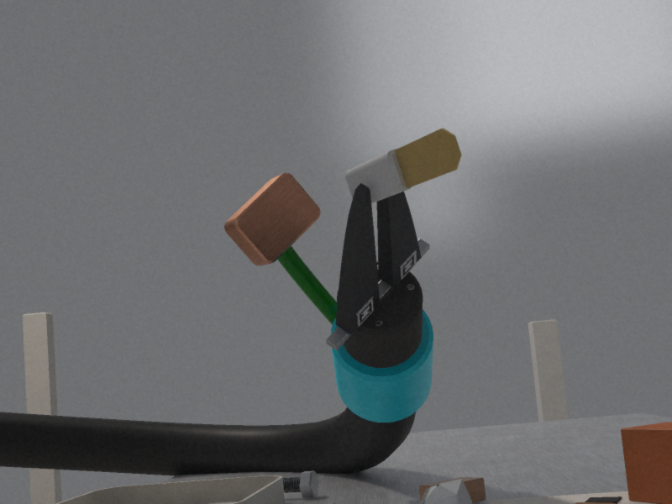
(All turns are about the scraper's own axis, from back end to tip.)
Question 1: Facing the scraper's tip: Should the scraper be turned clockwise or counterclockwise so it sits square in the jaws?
counterclockwise

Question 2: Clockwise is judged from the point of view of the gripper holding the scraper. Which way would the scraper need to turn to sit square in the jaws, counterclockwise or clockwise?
clockwise

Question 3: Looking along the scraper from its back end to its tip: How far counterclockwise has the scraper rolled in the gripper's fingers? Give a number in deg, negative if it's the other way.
25

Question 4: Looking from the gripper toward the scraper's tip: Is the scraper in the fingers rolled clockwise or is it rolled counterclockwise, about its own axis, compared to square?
counterclockwise
